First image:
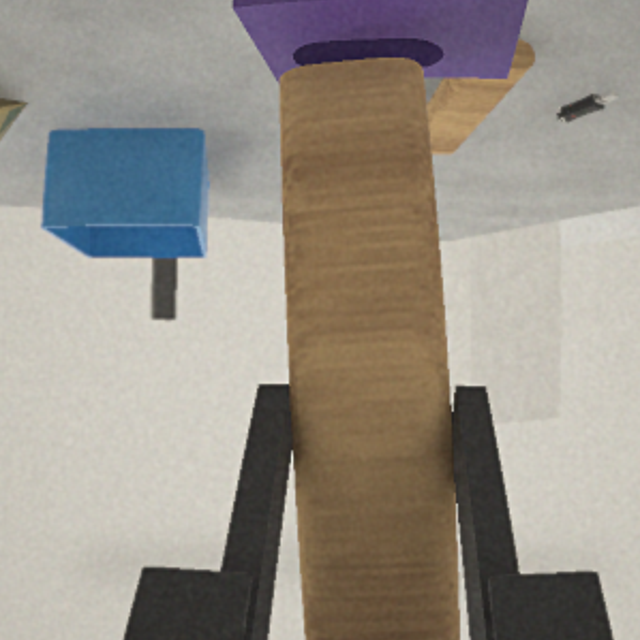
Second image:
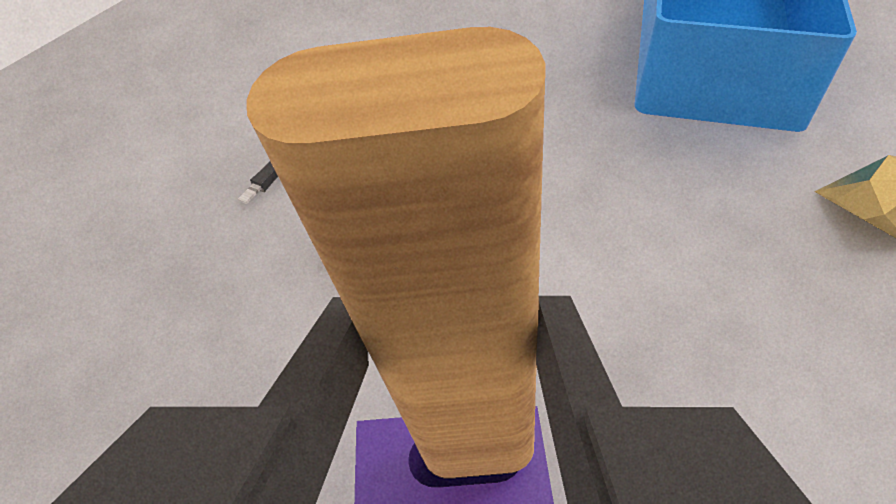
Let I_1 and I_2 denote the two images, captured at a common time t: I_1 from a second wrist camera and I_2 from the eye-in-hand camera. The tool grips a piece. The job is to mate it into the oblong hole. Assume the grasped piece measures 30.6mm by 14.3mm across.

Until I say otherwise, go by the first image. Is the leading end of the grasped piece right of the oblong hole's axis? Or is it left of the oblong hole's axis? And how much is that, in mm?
Left, 3.6 mm

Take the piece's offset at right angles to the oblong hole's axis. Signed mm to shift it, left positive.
-3.6 mm

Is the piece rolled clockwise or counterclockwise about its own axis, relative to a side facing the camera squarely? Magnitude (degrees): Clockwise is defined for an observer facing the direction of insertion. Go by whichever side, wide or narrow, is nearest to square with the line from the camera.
Counterclockwise, 4°

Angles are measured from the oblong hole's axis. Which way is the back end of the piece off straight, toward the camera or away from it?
Toward the camera, by 6°.

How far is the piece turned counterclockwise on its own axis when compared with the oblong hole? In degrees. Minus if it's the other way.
-1

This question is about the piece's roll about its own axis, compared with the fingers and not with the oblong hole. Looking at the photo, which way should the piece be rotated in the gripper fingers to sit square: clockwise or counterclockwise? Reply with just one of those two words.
clockwise

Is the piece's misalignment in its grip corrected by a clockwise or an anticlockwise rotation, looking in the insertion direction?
Clockwise
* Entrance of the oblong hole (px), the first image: (367, 55)
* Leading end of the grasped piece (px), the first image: (350, 77)
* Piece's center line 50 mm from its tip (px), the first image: (364, 308)
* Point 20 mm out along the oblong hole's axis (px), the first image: (367, 142)
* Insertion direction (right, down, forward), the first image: [0.01, -1.00, -0.02]
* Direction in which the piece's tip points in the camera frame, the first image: [-0.05, -1.00, 0.08]
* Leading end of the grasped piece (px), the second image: (478, 448)
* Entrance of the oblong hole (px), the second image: (465, 456)
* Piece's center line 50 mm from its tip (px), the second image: (462, 379)
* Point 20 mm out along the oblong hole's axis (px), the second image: (464, 427)
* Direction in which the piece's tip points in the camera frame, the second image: [0.11, 0.55, 0.83]
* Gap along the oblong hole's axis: 5.0 mm
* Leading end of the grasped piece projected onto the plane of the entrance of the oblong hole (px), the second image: (478, 455)
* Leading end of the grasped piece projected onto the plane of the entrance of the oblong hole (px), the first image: (351, 56)
